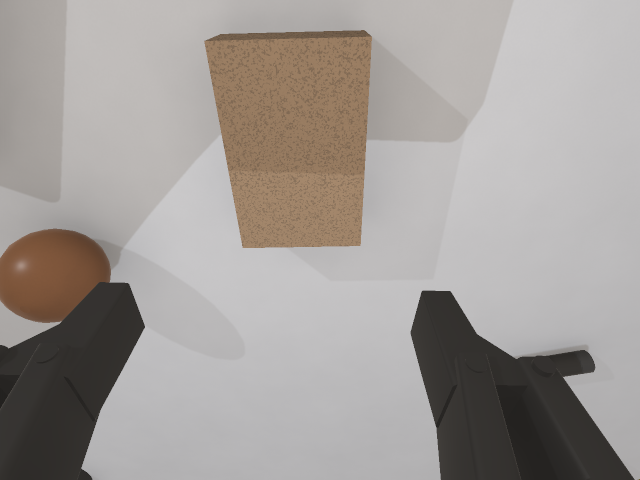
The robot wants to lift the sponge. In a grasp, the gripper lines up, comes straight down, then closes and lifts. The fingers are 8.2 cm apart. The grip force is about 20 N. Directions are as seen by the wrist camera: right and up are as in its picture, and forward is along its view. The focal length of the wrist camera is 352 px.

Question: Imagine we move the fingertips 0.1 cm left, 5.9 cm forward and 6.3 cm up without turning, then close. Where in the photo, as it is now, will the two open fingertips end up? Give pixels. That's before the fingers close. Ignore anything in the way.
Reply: (202, 145) and (379, 151)

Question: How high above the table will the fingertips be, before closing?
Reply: 1.6 cm

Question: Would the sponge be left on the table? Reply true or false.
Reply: false

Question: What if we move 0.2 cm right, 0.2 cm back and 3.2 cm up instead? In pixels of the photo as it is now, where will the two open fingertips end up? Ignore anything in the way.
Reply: (138, 194) and (423, 203)

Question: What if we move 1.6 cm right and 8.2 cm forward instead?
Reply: (248, 277) and (403, 281)

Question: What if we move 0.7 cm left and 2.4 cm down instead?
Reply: (112, 389) and (390, 395)

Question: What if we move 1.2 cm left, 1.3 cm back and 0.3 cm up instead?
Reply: (63, 305) and (381, 313)

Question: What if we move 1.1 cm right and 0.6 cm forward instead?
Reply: (181, 303) and (444, 309)

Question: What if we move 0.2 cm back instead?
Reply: (134, 307) and (417, 314)

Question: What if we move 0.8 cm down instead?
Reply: (138, 332) and (415, 339)
